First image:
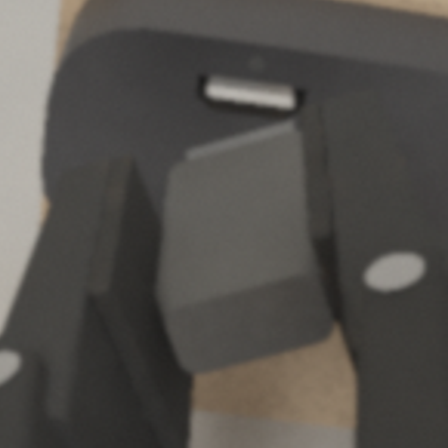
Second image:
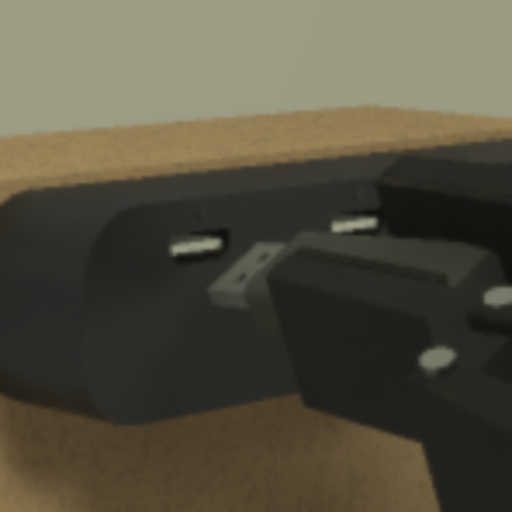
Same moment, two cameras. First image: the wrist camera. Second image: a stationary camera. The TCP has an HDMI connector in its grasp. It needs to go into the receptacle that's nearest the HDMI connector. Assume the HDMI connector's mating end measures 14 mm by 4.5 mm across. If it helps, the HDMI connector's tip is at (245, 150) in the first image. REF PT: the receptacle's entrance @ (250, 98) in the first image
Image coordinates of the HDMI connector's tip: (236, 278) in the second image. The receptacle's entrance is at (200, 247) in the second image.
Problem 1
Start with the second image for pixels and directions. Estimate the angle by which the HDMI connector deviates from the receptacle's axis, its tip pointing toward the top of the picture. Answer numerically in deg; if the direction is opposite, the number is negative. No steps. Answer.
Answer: -3
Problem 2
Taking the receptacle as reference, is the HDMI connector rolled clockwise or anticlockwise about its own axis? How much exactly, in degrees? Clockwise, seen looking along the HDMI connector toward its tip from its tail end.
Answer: anticlockwise, 26°
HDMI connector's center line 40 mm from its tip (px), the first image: (249, 302)
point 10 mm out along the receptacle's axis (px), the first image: (250, 130)
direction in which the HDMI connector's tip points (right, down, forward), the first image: [-0.02, -0.45, 0.89]
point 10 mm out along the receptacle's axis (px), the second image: (248, 254)
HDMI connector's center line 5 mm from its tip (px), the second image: (261, 280)
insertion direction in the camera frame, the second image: [-0.65, 0.00, 0.76]
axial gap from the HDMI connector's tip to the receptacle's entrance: 0.008 m
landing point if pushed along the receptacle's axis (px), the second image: (199, 272)
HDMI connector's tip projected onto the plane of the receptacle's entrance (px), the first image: (245, 125)
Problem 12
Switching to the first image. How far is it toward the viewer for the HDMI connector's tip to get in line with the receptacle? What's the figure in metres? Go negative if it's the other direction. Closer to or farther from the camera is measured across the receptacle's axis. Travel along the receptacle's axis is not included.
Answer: +0.004
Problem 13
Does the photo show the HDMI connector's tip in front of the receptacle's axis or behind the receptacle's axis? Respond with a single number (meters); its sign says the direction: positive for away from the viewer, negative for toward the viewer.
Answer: +0.004
